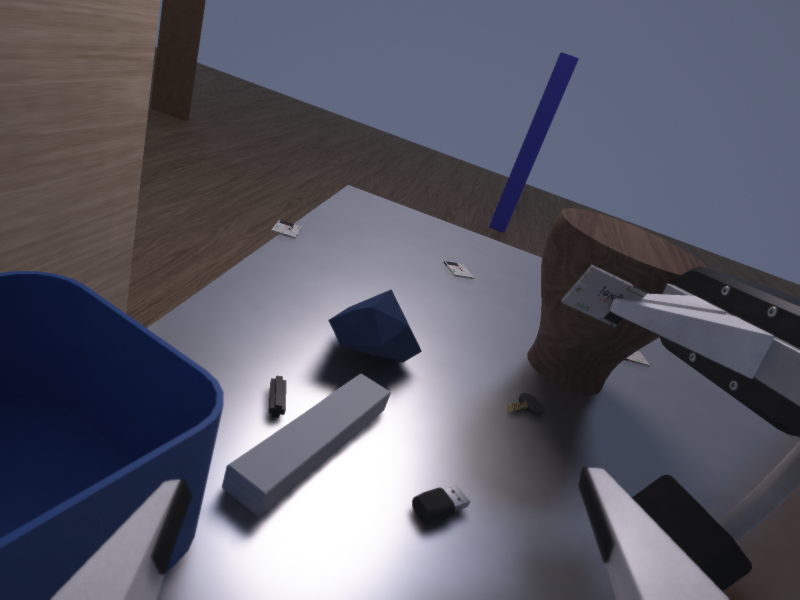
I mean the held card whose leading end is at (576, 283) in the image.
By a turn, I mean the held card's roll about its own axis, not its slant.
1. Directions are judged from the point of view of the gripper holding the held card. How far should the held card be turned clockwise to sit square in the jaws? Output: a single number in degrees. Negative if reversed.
22
